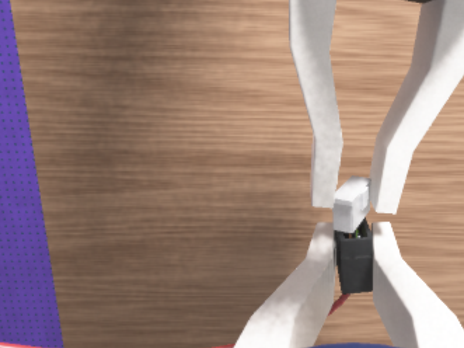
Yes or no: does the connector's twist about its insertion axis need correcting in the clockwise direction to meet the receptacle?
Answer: No
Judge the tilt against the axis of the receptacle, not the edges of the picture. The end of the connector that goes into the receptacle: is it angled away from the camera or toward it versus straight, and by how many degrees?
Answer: Away from the camera, 4.2°
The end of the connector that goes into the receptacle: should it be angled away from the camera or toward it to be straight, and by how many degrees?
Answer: Toward the camera, 4.2°
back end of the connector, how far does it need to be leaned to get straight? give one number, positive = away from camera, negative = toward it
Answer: +4.2°
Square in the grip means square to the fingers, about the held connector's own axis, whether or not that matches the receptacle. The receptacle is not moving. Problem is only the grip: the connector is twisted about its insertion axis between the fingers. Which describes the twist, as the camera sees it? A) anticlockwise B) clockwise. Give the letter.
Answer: B
